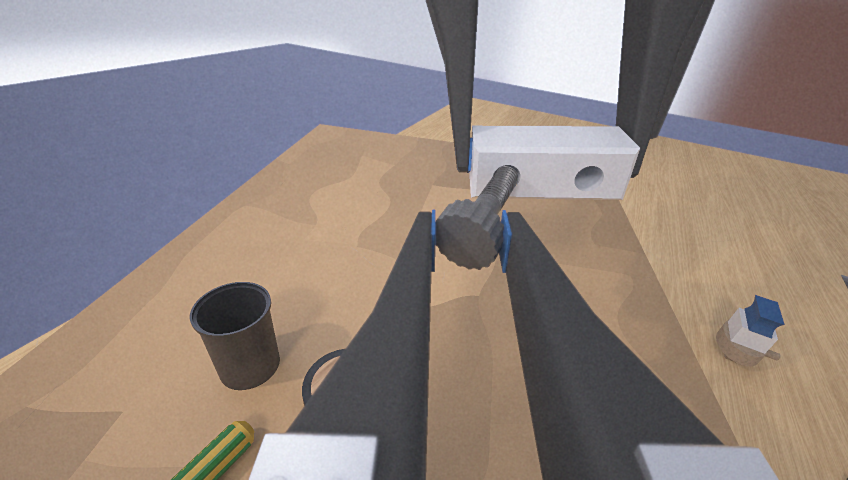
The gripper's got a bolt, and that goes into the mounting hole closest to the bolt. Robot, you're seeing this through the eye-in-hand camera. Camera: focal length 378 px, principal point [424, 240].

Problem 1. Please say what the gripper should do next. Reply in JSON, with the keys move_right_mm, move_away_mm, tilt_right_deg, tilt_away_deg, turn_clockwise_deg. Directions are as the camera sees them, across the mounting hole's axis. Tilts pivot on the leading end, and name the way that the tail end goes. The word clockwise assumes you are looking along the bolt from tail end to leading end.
{"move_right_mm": -0.6, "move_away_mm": 2.0, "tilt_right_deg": 26, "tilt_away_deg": 1, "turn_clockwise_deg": 0}
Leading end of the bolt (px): [507, 176]
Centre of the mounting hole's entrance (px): [506, 177]
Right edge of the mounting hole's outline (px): [520, 173]
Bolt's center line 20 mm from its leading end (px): [489, 203]
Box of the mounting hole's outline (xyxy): [492, 165, 520, 189]
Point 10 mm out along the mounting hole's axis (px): [509, 189]
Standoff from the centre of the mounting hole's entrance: 2.7 mm
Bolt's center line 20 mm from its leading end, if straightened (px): [513, 200]
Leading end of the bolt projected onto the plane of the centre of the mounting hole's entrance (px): [506, 173]
